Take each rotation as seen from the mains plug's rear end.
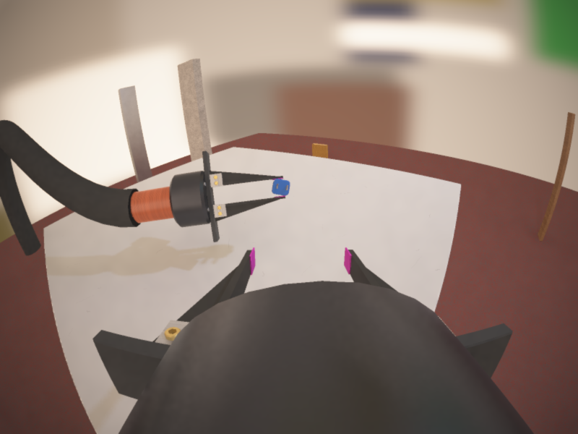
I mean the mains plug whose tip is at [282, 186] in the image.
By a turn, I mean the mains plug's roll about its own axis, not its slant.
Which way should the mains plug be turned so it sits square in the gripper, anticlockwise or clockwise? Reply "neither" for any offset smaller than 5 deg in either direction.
Clockwise
